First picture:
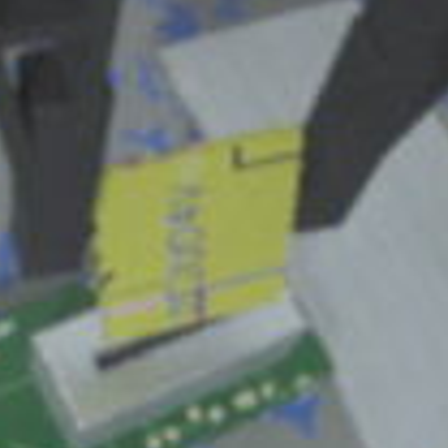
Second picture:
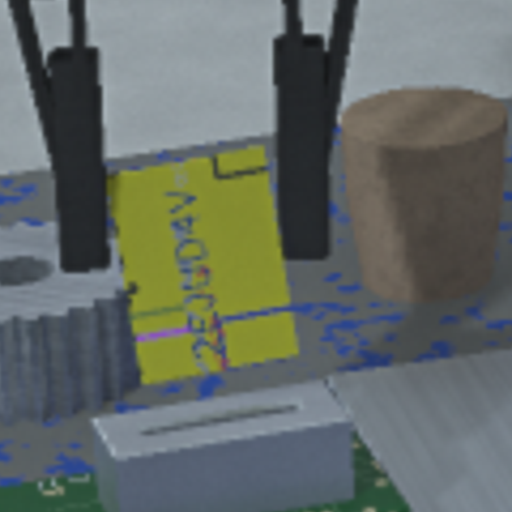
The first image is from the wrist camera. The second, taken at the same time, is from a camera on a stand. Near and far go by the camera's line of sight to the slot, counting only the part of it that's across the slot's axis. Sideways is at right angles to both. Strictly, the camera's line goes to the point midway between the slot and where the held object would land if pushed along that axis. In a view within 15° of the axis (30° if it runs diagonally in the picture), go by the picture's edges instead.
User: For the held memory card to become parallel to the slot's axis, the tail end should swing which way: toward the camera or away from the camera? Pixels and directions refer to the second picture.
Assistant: toward

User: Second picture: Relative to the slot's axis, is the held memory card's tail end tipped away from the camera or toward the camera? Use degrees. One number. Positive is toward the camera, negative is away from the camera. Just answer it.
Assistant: -13

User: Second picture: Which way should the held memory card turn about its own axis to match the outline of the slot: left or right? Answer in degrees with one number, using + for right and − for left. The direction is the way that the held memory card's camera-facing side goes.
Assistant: 13

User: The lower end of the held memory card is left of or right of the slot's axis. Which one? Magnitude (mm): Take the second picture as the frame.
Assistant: 0 mm

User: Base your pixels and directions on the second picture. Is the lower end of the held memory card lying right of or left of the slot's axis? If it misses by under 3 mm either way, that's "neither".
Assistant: neither

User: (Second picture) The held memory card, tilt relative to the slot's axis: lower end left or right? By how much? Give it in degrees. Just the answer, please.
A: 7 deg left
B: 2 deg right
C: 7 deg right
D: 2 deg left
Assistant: C

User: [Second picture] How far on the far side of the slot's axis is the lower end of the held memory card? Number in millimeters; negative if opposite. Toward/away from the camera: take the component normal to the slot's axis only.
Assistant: -2
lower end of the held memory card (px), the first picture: (192, 317)
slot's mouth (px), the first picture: (175, 329)
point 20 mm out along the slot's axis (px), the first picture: (202, 268)
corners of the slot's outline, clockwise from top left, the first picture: (93, 355), (244, 288), (253, 304), (102, 371)
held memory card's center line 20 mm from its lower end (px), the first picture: (194, 221)
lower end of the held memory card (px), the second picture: (220, 370)
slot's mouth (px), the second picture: (220, 417)
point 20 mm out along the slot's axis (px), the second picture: (214, 296)
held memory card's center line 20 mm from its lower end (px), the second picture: (197, 240)
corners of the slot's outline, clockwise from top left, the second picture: (140, 426), (295, 400), (300, 407), (145, 433)
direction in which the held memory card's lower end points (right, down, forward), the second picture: [0.19, 0.93, 0.31]
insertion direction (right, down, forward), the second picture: [0.08, 0.85, 0.52]
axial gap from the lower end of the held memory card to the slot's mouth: 9 mm
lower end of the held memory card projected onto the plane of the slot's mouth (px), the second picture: (223, 422)
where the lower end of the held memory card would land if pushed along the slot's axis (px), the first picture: (181, 340)

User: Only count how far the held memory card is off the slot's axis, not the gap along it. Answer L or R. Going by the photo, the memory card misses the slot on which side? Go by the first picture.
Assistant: R

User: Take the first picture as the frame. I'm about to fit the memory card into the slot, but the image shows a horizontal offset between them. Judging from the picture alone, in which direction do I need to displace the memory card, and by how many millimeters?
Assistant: Left, 1 mm.

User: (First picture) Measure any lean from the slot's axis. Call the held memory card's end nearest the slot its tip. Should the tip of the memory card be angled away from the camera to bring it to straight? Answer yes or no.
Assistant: yes
